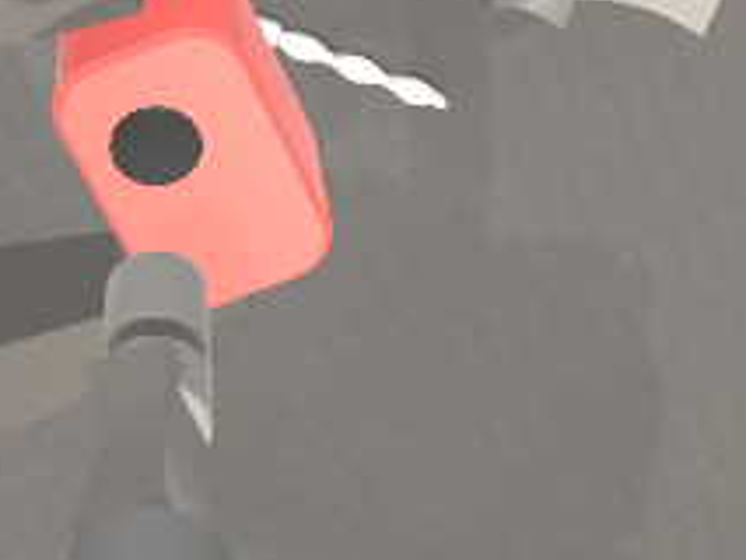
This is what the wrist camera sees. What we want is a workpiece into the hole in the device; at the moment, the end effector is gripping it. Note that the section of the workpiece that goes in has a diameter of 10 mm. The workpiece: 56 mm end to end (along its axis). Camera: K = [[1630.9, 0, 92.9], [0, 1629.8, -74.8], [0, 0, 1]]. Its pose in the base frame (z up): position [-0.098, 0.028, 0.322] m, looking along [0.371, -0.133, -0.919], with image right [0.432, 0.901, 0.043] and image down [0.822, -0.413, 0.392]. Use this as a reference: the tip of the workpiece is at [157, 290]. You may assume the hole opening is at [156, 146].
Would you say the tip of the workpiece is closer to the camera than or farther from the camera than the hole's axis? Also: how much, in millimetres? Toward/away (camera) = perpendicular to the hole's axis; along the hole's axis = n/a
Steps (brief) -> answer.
Tip at [157, 290], hole at [156, 146]
Gap along the axis ≈ 29.7 mm
Pushed straight in, it lands at [154, 131]
Its miss has a component of 15.2 px closer to the camera
Scale that way ≈ 7.53 px/mm
Offset = 15.2 / 7.53 = 2.0 mm
=> Closer, 2.0 mm
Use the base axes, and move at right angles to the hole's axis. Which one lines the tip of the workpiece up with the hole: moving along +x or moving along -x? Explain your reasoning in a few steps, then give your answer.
Move right ≈ 0.1 mm, along [0.40, 0.91, 0.07]
Move farther from the camera ≈ 2.0 mm, along [0.92, -0.40, -0.01]
x: 0.1 × 0.4 + 2.0 × 0.92 = 1.9 mm
=> +x
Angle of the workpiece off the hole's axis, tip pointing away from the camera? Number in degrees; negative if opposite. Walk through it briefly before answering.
If it were straight, the workpiece would be seen about 37° from end-on
It's seen about 36° from end-on
Its rear end leans 37 - 36 = 1° closer to the camera, so its tip points farther from the camera
=> 1
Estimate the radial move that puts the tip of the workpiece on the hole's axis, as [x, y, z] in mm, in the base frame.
[1.9, -0.7, 0.0]
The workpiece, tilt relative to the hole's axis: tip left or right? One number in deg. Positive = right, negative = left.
1
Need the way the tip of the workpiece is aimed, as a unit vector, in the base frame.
[0.03, 0.09, -1.00]
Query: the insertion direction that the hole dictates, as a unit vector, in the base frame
[0.02, 0.07, -1.00]
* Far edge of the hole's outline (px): [156, 186]
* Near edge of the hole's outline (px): [155, 105]
